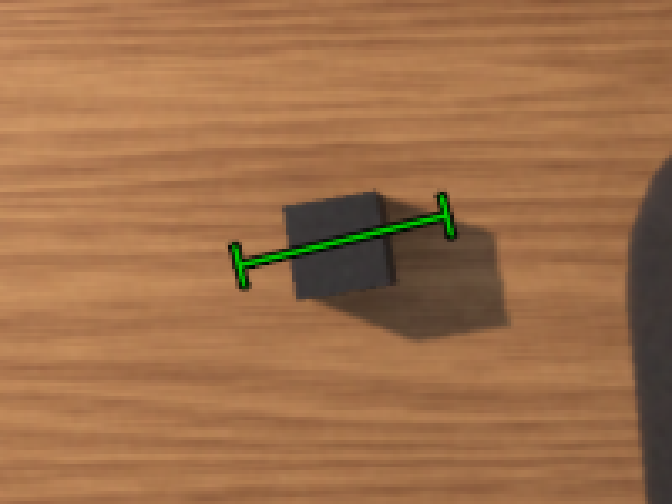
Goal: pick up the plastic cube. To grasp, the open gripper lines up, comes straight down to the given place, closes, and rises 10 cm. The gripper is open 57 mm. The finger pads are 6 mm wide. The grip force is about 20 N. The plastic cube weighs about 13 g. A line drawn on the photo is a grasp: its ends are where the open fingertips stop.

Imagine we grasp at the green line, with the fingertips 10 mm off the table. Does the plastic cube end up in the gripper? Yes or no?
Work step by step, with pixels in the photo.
Open fingertips: (239, 265) and (446, 215)
Way in: clear.
The fingers overlap it by 14 mm from their tips.
Width at the pads: 24 mm
Once gripped, the pads press on it head-on.
Weight: about 13 g
Center of mass: (341, 246), 2 mm horizontally from the middle of where it's gripped
The pads can hold that.
Answer: Yes
